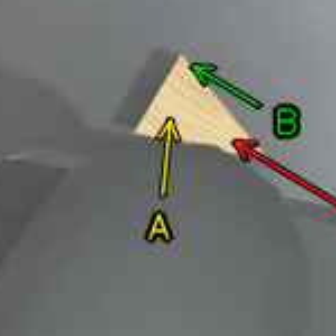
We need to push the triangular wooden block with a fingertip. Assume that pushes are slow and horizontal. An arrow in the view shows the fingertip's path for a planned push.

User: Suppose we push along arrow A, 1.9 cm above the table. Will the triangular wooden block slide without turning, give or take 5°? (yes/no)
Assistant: no
